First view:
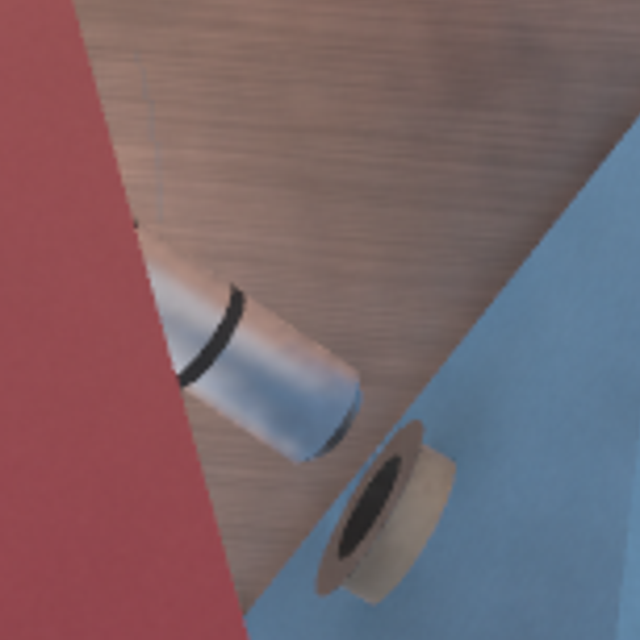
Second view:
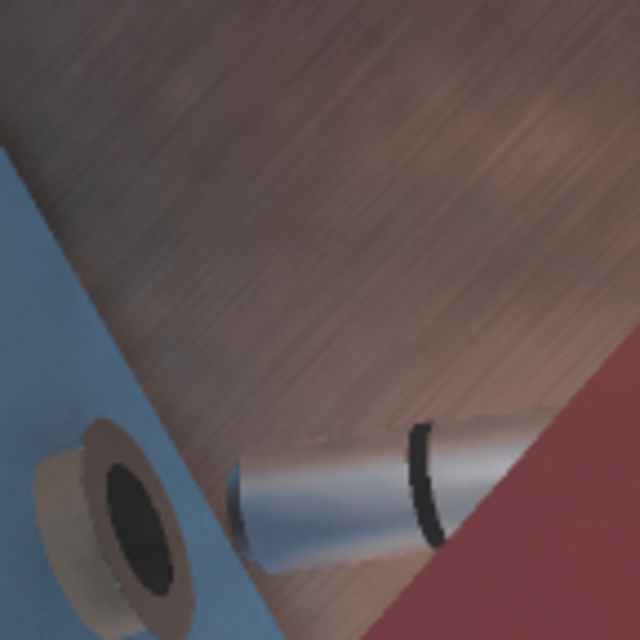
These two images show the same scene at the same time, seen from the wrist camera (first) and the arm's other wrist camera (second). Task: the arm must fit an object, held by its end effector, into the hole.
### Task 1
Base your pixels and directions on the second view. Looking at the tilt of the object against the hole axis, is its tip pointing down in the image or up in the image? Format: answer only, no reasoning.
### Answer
up
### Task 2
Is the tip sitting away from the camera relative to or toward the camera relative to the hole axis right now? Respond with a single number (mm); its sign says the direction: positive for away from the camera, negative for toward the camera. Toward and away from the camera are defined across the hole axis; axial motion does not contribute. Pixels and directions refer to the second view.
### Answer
3.2
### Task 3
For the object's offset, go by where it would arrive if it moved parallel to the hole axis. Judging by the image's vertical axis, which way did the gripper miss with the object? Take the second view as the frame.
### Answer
Down
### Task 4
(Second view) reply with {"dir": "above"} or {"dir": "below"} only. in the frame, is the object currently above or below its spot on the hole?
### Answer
{"dir": "below"}
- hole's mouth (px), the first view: (369, 507)
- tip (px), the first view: (337, 424)
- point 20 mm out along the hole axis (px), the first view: (63, 332)
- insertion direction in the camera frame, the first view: [0.85, 0.51, 0.15]
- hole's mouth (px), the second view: (138, 530)
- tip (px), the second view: (242, 513)
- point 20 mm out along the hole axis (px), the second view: (542, 406)
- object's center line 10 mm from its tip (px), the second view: (447, 484)
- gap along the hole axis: 3.9 mm
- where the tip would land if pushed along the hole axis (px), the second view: (164, 537)
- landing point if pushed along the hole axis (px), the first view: (395, 457)
